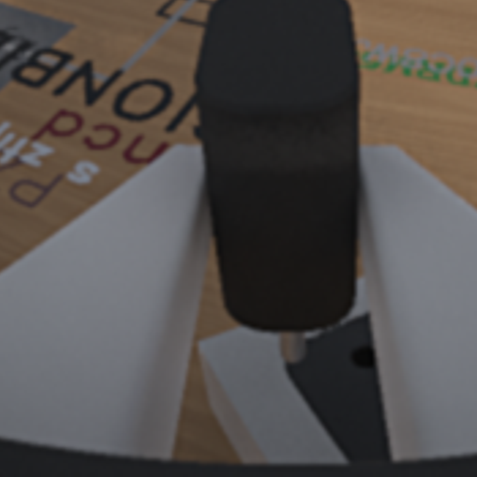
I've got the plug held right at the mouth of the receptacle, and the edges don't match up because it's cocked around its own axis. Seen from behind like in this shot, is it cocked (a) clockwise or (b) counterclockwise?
a
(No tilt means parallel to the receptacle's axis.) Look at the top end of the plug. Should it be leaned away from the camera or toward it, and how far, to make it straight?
Toward the camera, 2 degrees
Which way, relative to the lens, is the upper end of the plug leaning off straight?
Away from the lens
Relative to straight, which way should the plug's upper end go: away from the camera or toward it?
Its upper end should go toward the camera.
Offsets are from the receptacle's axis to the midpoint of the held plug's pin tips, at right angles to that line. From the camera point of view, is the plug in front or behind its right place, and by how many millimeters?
Behind, 4.5 mm
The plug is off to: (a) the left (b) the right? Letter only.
a
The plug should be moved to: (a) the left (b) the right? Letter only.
b
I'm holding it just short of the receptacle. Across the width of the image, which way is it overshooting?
To the left.
